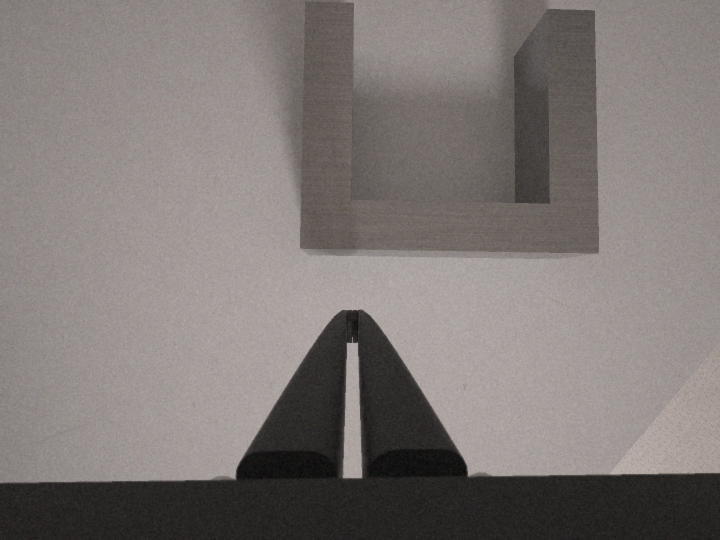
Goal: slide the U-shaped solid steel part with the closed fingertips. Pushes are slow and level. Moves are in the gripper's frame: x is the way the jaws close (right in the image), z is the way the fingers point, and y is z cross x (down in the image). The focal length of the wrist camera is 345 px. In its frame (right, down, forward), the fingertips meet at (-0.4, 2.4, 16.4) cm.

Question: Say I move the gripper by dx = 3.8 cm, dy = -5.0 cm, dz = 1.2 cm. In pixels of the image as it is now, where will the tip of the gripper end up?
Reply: (432, 212)

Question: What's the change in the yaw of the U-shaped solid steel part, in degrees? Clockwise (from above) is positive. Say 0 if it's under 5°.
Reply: 0
